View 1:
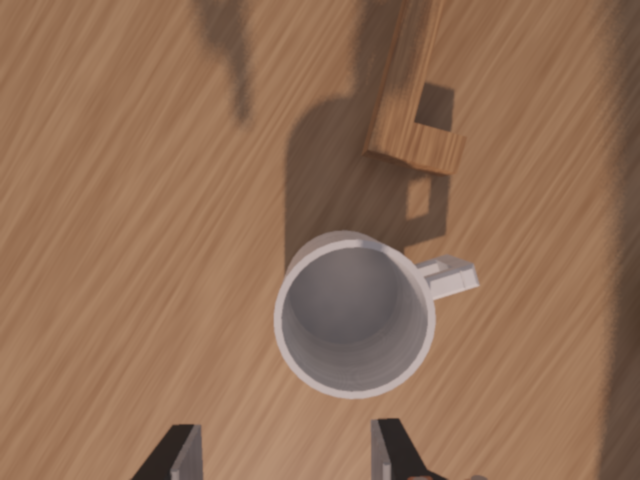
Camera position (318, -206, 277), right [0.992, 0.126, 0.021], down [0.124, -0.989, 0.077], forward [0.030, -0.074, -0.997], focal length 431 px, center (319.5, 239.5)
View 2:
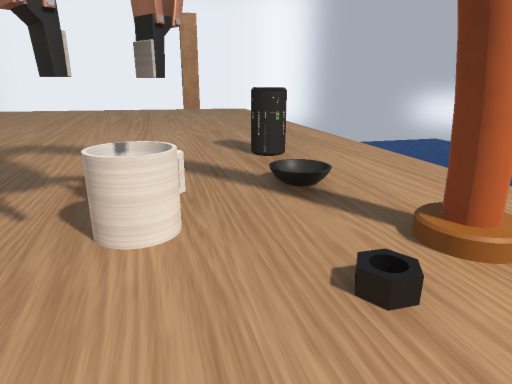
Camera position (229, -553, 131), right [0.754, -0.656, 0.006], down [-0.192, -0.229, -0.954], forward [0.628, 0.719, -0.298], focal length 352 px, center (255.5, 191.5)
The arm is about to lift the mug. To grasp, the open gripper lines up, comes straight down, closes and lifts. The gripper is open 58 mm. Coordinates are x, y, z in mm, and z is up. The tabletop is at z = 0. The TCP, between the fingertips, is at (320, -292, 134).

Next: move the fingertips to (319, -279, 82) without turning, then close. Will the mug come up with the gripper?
No

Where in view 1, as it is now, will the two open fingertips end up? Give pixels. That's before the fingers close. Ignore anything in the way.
(231, 365) and (356, 362)

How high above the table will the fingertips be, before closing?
82 mm

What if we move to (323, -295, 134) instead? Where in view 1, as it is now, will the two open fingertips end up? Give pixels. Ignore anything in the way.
(210, 465) and (378, 460)

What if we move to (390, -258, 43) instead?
(376, 317) and (480, 314)

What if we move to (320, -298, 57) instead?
(238, 383) and (349, 380)

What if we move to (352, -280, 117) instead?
(300, 410) and (450, 406)

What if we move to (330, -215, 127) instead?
(259, 238) and (426, 235)

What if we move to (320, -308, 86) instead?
(225, 429) and (352, 425)

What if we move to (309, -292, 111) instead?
(188, 420) and (334, 416)

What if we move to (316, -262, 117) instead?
(211, 355) and (365, 351)
